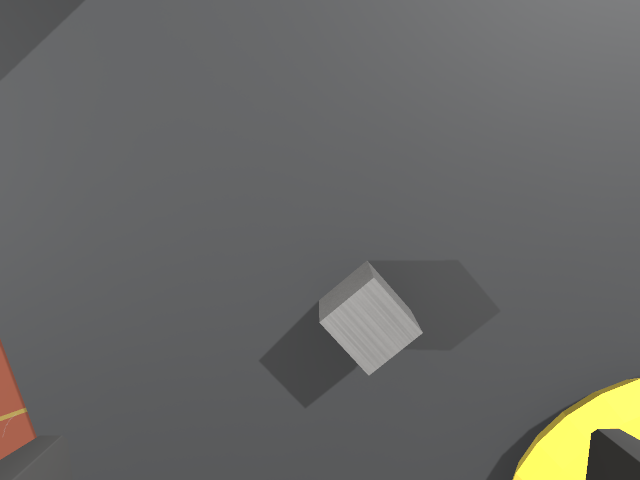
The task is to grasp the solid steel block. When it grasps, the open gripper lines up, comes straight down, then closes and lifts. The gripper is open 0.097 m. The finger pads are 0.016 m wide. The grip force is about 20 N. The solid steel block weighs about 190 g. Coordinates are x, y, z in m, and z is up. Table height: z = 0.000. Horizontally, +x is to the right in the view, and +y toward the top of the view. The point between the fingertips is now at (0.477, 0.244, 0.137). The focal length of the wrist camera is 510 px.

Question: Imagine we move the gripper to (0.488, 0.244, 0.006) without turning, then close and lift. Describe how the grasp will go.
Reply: It slips out as the fingers close.
